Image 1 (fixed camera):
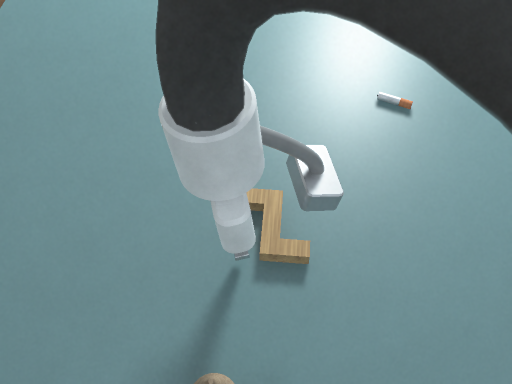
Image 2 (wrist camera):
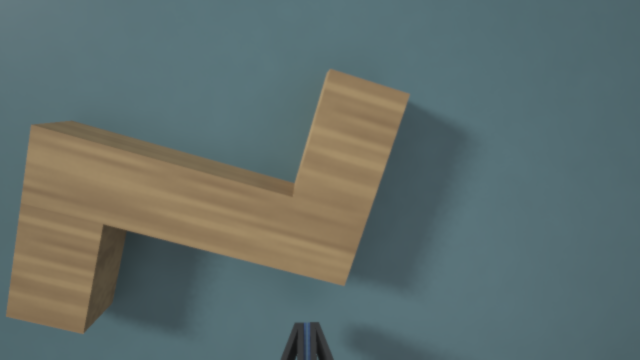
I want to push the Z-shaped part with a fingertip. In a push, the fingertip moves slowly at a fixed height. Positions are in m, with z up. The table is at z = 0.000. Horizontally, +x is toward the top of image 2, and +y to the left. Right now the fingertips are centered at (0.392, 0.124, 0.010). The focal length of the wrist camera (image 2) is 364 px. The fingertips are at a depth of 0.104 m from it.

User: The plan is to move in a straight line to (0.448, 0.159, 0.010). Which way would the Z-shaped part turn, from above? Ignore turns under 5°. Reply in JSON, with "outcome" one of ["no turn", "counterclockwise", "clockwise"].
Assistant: {"outcome": "counterclockwise"}

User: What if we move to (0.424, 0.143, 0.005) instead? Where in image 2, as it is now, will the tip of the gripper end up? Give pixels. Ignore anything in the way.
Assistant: (238, 222)

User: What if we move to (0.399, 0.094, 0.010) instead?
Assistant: (412, 309)
